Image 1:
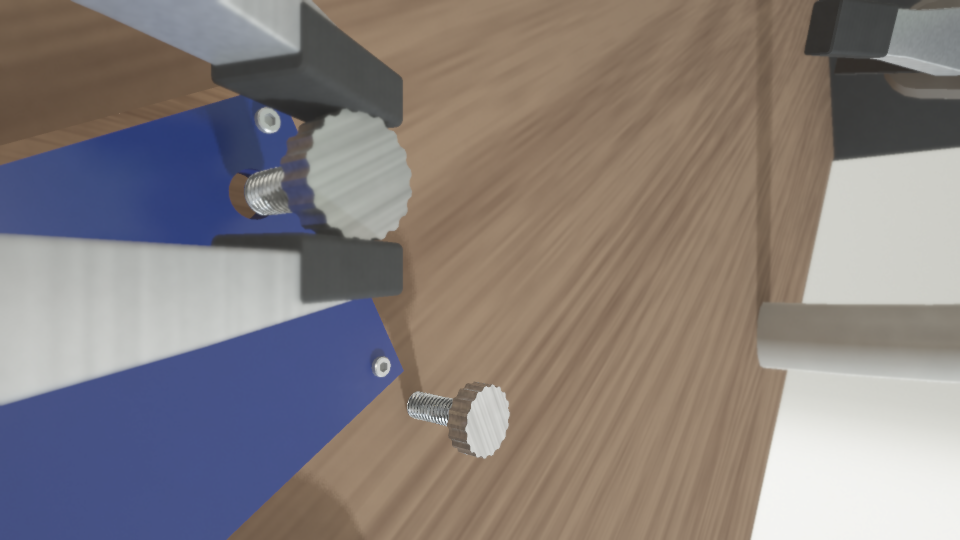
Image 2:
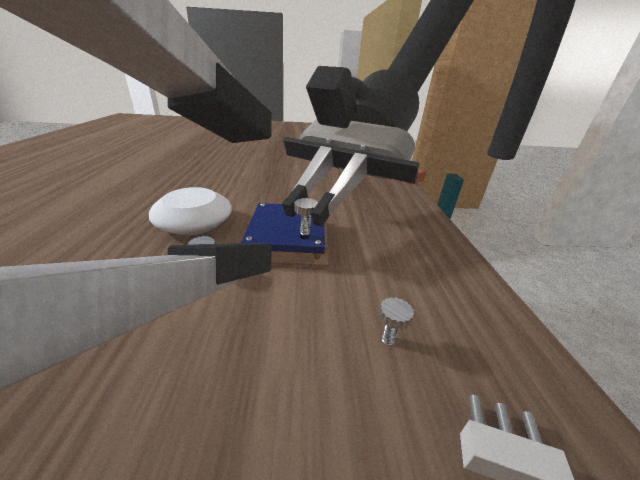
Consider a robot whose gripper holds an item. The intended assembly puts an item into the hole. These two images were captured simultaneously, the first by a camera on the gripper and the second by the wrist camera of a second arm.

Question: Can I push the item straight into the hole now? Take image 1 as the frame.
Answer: Yes. It's lined up and straight, so guide it straight in.
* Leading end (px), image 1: (264, 193)
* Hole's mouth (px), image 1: (254, 194)
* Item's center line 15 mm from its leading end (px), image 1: (313, 185)
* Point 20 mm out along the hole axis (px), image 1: (318, 182)
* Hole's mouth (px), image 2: (305, 236)
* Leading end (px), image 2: (305, 233)
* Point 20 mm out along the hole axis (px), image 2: (306, 215)
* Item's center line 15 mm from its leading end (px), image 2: (305, 217)
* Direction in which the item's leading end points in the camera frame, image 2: [-0.05, 0.85, 0.53]
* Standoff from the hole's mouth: 3.6 mm
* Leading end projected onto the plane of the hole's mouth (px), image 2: (305, 236)
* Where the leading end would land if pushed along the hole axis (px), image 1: (254, 195)
